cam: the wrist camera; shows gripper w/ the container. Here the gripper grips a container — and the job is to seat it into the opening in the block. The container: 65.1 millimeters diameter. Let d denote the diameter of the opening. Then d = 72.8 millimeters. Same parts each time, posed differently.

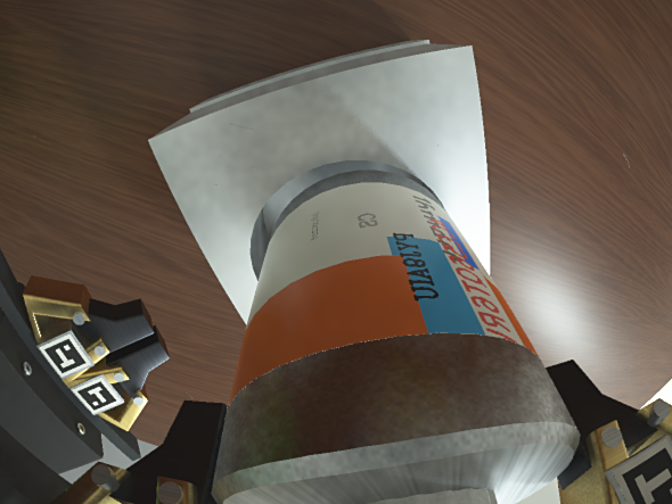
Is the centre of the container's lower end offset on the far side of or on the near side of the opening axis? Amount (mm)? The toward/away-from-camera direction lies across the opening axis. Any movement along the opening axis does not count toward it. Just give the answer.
1 mm to the near side
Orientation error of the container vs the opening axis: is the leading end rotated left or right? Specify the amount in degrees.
2 degrees right
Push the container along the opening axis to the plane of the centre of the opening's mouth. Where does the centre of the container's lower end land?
[362, 254]

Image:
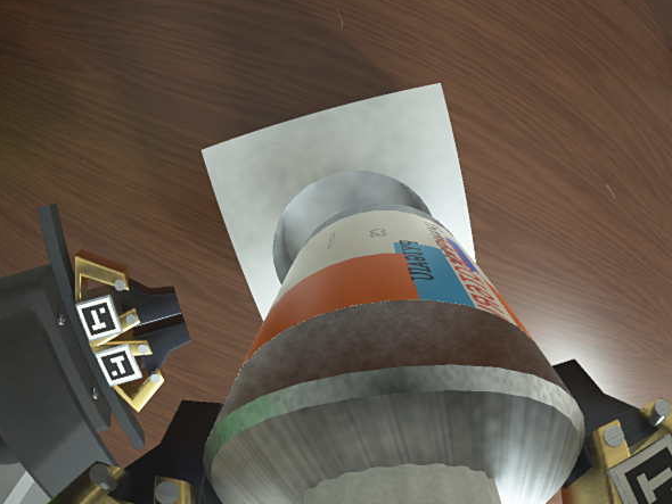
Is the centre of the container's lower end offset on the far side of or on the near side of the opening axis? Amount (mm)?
5 mm to the far side
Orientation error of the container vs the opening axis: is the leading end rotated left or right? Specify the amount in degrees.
5 degrees right
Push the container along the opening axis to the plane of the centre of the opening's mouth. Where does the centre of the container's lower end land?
[373, 263]

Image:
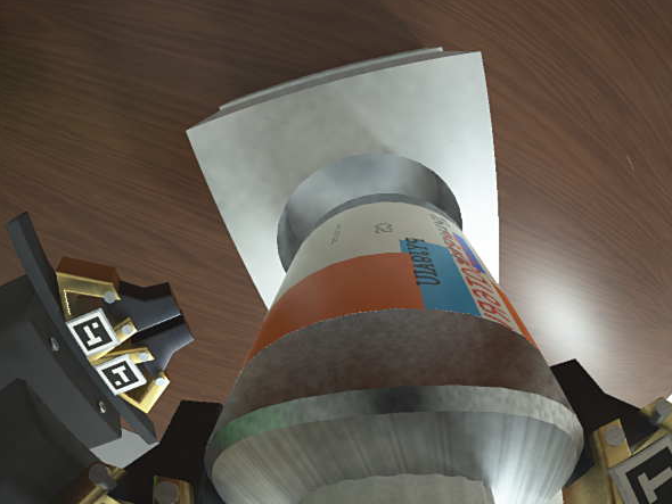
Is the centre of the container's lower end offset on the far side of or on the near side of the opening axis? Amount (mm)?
7 mm to the far side
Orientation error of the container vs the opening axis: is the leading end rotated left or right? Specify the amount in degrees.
4 degrees right
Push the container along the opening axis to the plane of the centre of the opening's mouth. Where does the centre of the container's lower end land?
[380, 259]

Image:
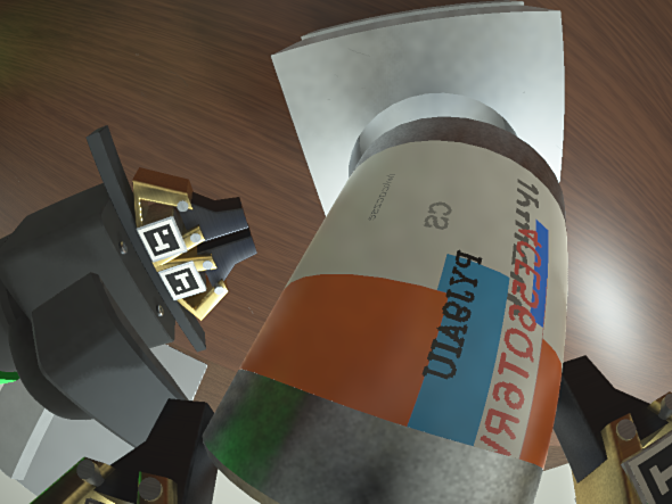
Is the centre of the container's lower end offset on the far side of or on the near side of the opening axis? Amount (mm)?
9 mm to the near side
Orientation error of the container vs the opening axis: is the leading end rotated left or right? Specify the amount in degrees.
16 degrees right
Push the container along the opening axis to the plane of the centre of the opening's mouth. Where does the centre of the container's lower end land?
[448, 159]

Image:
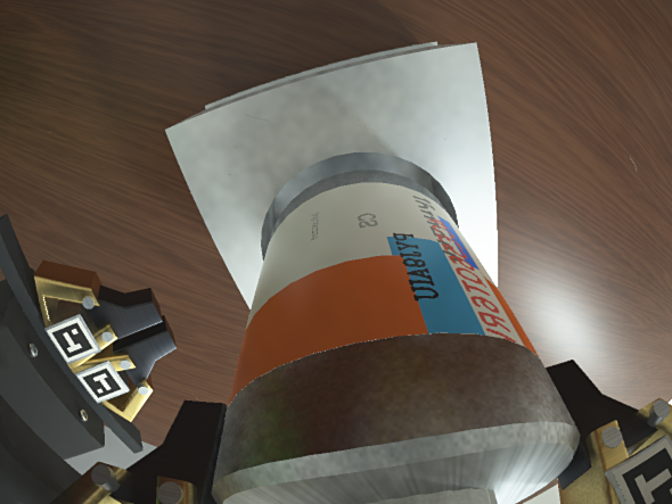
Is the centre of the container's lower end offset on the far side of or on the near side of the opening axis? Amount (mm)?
0 mm
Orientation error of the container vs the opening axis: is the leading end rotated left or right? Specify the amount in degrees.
0 degrees
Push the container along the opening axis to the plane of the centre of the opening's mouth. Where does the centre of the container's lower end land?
[362, 250]

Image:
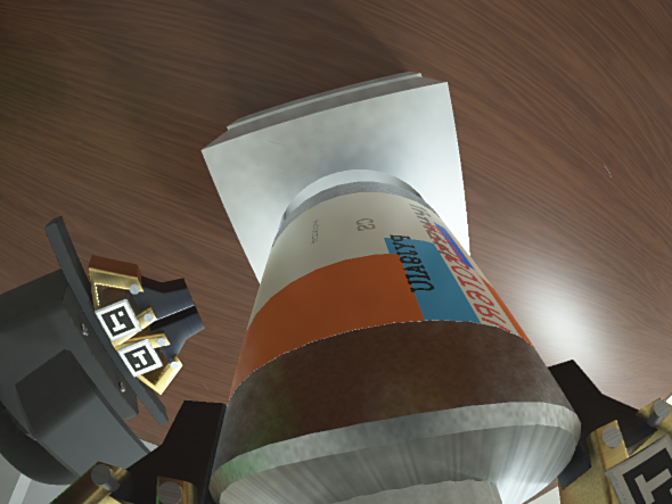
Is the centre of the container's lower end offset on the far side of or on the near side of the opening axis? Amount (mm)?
10 mm to the near side
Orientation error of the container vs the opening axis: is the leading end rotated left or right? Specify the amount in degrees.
1 degree left
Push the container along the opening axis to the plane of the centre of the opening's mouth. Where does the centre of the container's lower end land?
[355, 226]

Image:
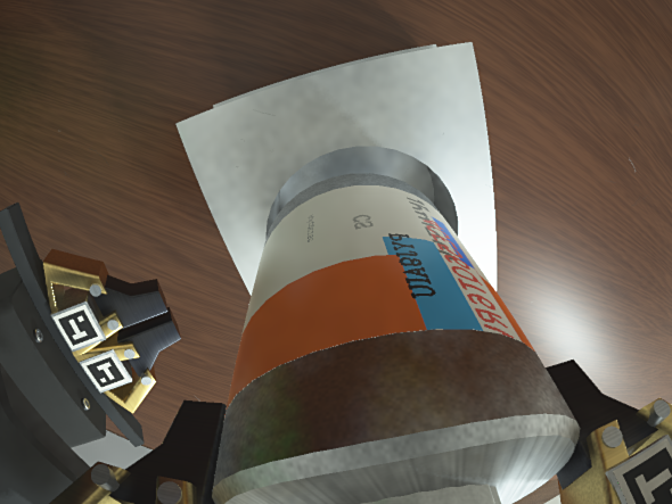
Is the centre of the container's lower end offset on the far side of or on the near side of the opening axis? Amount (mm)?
2 mm to the far side
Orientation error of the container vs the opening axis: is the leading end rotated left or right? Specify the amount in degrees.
2 degrees left
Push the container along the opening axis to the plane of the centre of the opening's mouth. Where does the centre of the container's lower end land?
[356, 247]

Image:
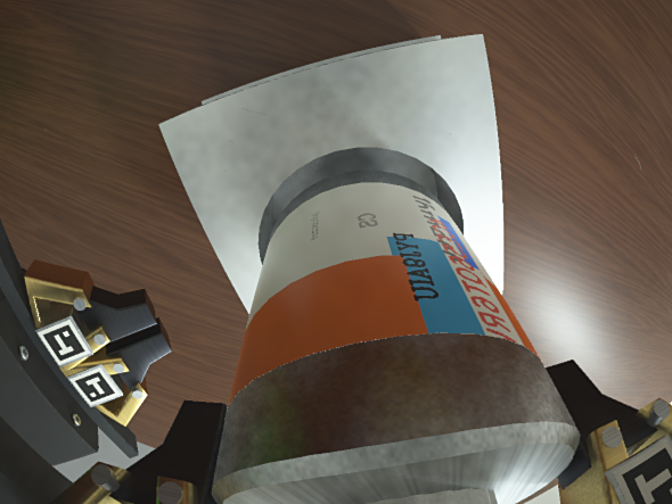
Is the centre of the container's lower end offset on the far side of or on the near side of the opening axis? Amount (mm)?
3 mm to the far side
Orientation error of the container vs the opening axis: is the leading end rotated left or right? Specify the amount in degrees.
0 degrees
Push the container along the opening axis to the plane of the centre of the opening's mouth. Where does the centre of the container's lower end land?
[363, 257]
